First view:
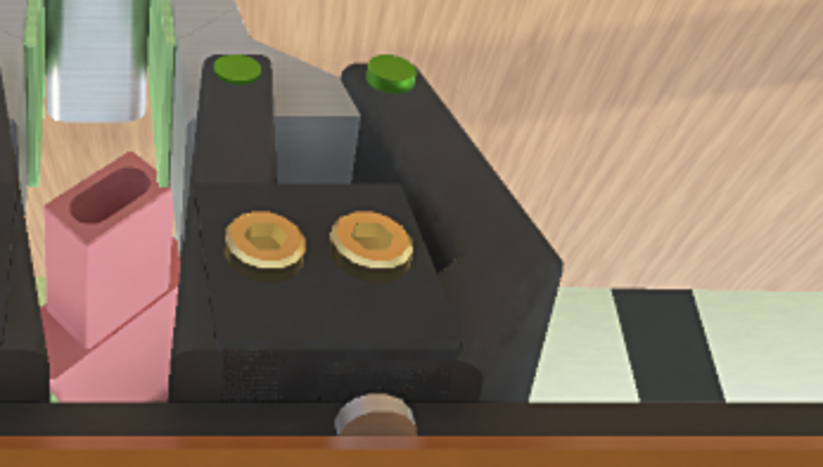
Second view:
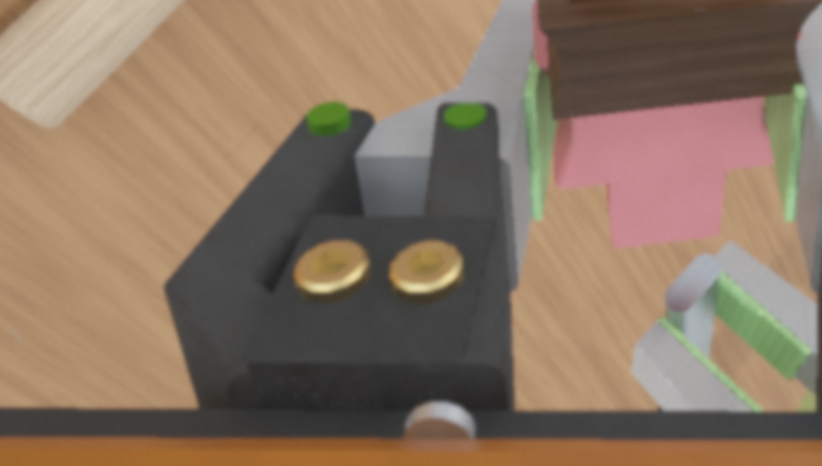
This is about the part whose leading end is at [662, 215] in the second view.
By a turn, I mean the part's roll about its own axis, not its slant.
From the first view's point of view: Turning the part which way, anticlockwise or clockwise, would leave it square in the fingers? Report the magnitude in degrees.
8 degrees anticlockwise
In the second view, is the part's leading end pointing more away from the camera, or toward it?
away
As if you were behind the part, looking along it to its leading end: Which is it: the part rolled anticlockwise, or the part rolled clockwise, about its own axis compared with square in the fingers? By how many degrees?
8 degrees anticlockwise
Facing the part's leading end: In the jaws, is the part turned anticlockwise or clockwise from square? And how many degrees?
8 degrees clockwise
